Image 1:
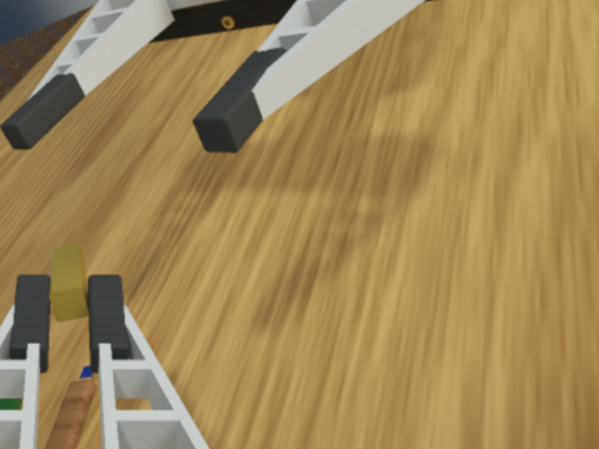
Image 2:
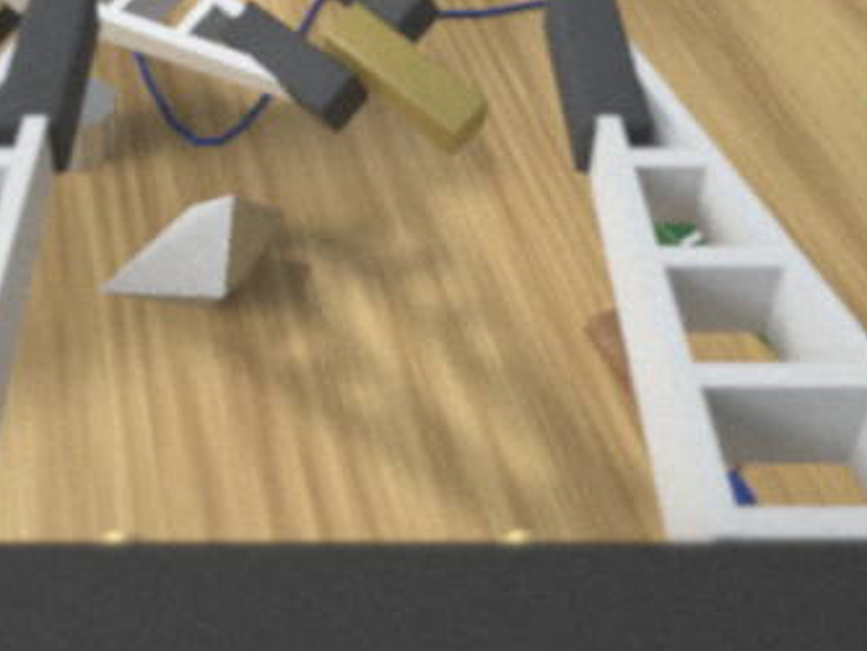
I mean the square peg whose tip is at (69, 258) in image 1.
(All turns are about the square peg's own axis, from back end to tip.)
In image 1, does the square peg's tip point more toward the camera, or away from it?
Away
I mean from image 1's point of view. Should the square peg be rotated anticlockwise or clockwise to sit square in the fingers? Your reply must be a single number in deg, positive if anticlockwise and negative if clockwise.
-13
